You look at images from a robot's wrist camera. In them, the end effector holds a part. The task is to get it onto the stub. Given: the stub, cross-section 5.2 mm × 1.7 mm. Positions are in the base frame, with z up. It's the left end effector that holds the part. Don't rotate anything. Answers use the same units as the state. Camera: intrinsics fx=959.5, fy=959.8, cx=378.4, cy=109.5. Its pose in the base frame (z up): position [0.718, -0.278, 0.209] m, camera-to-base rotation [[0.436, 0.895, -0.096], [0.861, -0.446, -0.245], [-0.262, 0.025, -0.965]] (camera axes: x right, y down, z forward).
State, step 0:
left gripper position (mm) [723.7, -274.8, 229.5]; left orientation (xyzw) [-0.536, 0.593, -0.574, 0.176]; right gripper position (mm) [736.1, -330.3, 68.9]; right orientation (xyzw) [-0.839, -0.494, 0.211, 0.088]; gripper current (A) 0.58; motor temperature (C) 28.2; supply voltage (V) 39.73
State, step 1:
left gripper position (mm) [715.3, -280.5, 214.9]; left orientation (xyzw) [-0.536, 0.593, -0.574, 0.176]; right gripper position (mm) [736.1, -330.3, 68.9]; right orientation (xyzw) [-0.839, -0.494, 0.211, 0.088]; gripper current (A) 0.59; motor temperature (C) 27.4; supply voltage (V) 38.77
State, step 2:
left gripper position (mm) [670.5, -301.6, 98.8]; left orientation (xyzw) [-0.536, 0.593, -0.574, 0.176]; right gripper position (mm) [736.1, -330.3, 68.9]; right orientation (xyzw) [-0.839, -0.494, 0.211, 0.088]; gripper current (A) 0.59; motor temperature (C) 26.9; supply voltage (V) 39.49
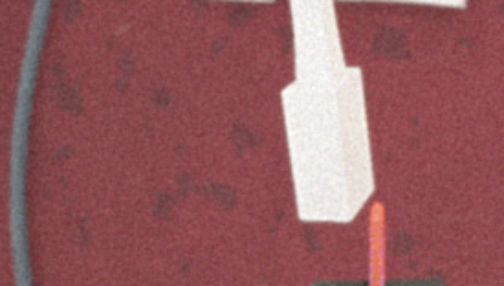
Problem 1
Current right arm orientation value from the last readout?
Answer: [-0.839, -0.494, 0.211, 0.088]

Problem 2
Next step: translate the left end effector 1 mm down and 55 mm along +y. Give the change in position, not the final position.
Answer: [0.0, 55.0, -1.0]

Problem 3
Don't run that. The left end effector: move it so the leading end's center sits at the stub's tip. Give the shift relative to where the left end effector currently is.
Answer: [2.9, 4.3, -1.3]

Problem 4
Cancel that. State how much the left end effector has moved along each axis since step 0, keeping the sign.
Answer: [-53.2, -26.8, -130.7]

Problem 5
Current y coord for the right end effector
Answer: -330.3
